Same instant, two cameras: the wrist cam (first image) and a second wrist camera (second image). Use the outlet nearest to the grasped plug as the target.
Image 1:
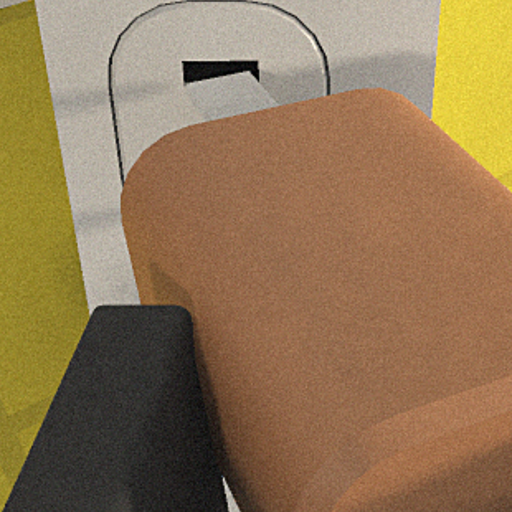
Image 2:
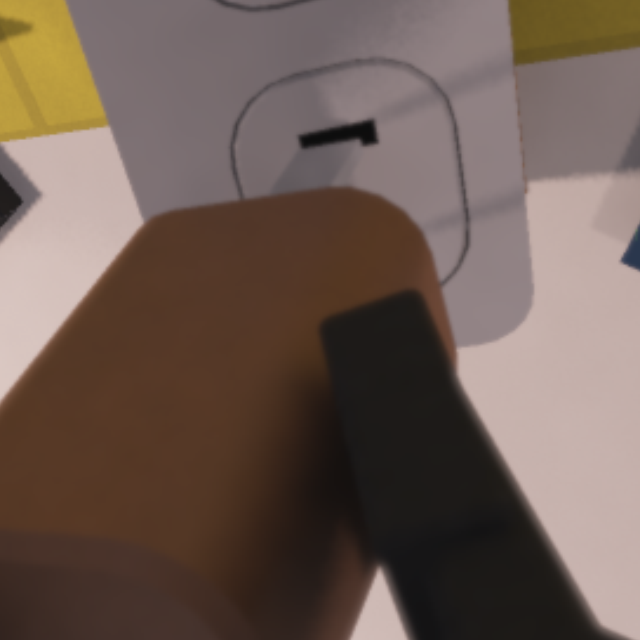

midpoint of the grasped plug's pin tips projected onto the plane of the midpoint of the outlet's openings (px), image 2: (350, 198)
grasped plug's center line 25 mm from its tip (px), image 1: (321, 269)
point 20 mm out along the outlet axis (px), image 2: (336, 312)

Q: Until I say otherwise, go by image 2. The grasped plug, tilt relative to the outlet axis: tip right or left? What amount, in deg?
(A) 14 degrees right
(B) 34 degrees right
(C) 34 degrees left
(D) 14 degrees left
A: A
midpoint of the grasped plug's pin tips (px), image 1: (226, 142)
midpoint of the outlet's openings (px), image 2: (350, 198)

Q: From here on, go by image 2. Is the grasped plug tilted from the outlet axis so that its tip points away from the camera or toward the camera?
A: toward
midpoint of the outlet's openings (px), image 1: (224, 133)
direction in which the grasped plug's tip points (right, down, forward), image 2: [0.44, -0.68, 0.59]
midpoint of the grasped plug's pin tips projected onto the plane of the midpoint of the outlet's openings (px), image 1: (224, 133)

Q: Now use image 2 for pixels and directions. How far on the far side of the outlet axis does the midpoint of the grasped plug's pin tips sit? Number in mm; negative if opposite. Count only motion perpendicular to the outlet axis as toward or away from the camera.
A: 0

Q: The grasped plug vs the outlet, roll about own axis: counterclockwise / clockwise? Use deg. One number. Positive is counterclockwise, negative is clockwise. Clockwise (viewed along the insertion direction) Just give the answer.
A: +4

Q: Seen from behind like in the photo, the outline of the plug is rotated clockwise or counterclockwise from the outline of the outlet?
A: counterclockwise
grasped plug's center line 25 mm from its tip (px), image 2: (255, 367)
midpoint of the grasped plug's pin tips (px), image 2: (349, 208)
